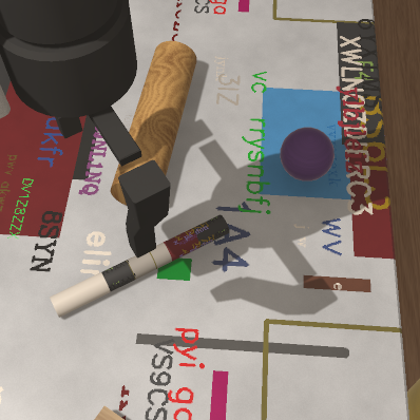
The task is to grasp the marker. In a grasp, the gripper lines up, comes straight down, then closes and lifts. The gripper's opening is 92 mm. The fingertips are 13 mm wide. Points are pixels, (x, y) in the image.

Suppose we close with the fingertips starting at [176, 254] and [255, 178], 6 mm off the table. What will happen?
A finger hits the marker on the way in.
